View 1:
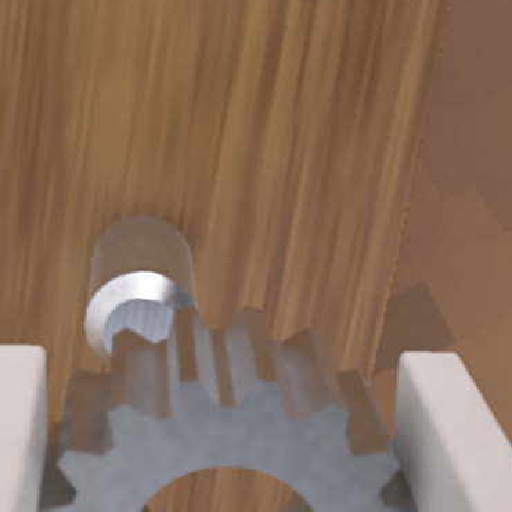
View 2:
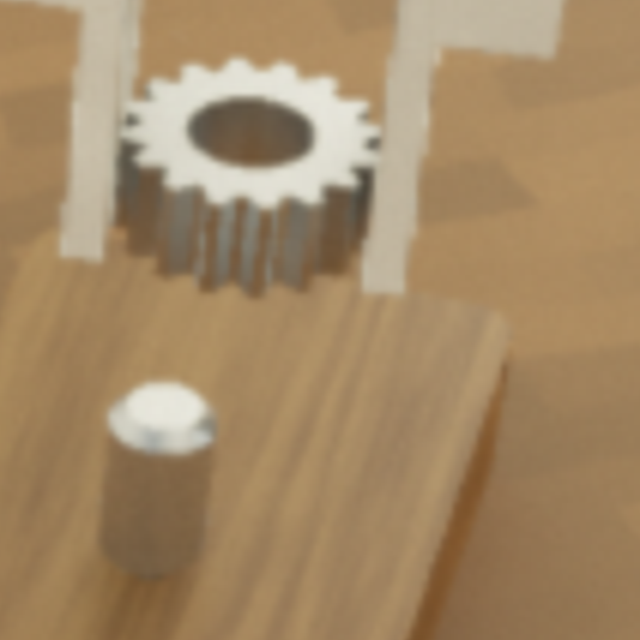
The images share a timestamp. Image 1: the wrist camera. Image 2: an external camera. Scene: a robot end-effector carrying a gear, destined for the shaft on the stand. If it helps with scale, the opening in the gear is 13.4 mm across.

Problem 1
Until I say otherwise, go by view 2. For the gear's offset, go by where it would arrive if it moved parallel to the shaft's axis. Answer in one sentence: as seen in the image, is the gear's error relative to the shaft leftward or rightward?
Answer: Its error is rightward.
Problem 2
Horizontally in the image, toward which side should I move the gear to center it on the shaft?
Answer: The left.
